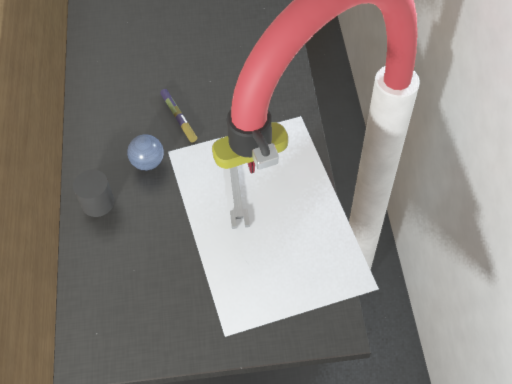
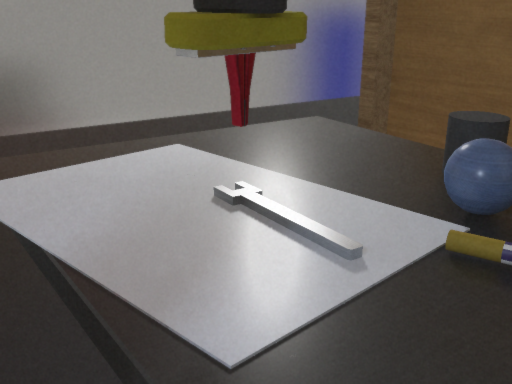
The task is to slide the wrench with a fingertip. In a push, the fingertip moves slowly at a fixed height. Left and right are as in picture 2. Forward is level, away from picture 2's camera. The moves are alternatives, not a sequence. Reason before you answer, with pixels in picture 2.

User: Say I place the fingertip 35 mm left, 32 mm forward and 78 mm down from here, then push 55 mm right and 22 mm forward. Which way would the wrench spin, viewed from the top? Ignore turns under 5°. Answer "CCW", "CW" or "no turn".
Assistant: Center of mass: (277, 213)
Path: (202, 201) to (261, 194)
Looking along the push, its line passes 52 mm left of the center of mass.
Pushing on the left turns it clockwise.
Answer: CW

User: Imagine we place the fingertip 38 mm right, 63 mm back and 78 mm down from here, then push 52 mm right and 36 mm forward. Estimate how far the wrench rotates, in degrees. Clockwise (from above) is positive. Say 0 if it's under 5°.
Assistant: Center of mass: (277, 213)
Path: (287, 243) to (348, 227)
Looking along the push, its line passes 58 mm right of the center of mass.
Pushing on the right turns it counterclockwise.
Answer: -22

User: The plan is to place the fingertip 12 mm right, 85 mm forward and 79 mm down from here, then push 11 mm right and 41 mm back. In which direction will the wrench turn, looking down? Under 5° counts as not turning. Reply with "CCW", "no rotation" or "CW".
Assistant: Center of mass: (277, 213)
Path: (253, 184) to (264, 198)
The line of the push goes through the center of mass.
That leaves almost no lever to turn it.
Answer: no rotation

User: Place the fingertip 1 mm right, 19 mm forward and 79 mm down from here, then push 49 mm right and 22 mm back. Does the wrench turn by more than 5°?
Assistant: Center of mass: (277, 213)
Path: (241, 207) to (297, 217)
The line of the push goes through the center of mass.
That leaves almost no lever to turn it.
Answer: No.

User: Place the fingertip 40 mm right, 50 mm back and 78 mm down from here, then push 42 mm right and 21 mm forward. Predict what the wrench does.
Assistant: Center of mass: (277, 213)
Path: (288, 237) to (338, 228)
Looking along the push, its line passes 51 mm right of the center of mass.
Pushing on the right turns it counterclockwise.
Answer: It slides, and turns counterclockwise by about 20° (seen from above).
